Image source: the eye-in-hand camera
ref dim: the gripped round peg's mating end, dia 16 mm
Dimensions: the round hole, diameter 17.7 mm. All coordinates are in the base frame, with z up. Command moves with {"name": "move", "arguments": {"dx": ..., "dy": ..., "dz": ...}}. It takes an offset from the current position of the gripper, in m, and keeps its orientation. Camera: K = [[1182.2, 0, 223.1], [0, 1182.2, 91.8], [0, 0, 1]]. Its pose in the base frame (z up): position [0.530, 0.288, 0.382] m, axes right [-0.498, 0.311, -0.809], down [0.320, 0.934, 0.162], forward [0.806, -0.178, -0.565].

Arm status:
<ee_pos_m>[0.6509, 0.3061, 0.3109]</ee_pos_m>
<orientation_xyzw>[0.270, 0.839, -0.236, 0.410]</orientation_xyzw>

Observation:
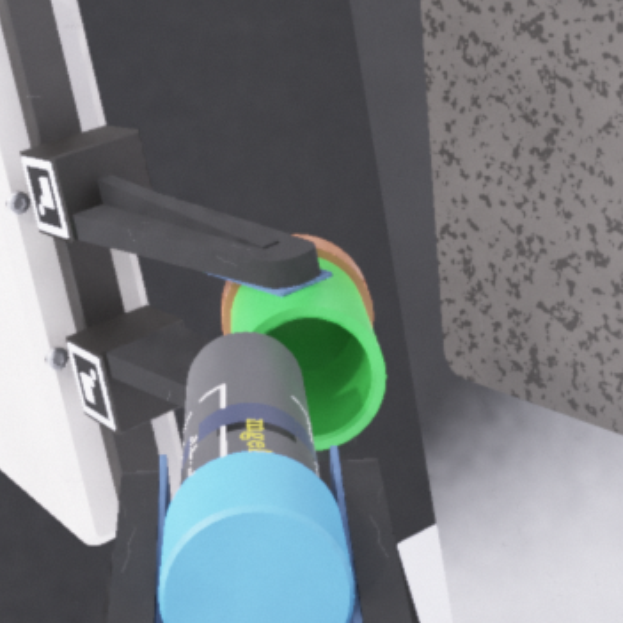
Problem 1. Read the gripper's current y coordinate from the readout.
0.3061 m
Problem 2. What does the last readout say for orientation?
[0.270, 0.839, -0.236, 0.410]
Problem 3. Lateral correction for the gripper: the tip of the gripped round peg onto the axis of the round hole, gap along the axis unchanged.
{"name": "move", "arguments": {"dx": -0.0043, "dy": 0.0034, "dz": -0.0074}}
